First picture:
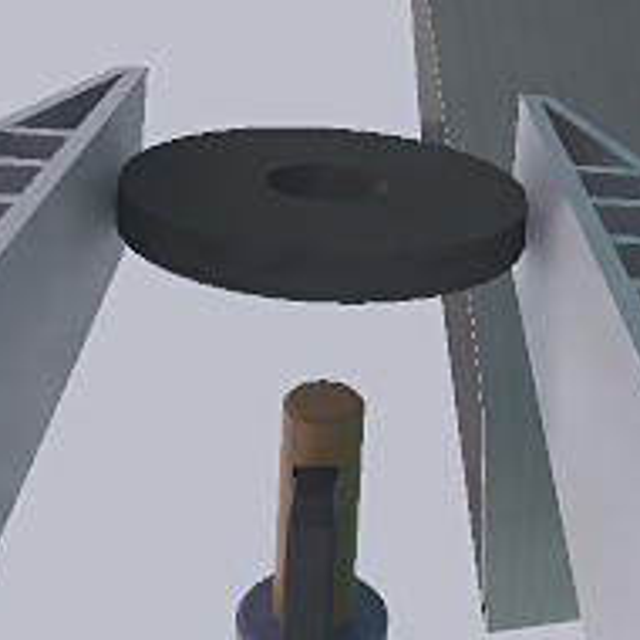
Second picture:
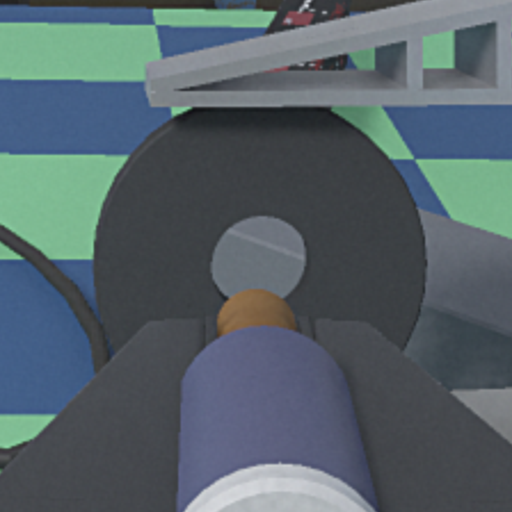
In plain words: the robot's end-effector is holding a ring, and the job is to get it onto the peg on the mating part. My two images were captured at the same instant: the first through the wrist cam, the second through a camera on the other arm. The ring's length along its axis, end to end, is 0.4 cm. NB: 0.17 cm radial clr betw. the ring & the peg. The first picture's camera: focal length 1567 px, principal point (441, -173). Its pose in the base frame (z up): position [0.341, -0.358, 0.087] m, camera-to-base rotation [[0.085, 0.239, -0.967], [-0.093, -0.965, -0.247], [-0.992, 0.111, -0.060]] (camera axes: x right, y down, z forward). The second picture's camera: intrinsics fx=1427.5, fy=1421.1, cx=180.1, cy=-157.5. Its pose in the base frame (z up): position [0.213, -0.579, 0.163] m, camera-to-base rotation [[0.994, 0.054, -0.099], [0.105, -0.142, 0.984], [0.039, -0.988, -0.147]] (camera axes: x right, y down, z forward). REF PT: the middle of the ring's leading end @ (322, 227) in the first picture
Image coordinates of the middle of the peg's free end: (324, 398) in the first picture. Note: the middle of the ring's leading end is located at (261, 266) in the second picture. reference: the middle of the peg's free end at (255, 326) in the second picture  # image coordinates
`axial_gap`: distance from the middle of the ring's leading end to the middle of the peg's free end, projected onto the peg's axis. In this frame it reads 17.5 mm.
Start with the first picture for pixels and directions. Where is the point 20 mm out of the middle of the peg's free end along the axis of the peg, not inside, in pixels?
(334, 197)
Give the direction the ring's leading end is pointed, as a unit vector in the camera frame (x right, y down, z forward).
[-0.08, 0.99, 0.07]
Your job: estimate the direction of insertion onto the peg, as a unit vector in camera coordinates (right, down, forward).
[-0.06, 0.99, 0.16]
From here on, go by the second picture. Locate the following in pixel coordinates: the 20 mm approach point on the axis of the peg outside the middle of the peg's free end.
(250, 269)
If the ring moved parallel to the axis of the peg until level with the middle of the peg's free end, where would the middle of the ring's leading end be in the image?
(267, 316)
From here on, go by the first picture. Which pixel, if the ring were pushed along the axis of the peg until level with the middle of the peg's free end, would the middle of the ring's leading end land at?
(312, 404)
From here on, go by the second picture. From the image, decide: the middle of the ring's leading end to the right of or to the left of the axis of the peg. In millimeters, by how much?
1.3 mm right
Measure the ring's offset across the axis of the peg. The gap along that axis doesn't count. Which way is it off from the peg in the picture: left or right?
Right
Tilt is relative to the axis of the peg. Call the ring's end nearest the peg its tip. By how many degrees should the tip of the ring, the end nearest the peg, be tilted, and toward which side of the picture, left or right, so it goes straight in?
5° to the left
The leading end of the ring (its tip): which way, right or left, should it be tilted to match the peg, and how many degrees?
Left, 5°
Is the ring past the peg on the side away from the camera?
No
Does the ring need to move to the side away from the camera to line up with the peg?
Yes
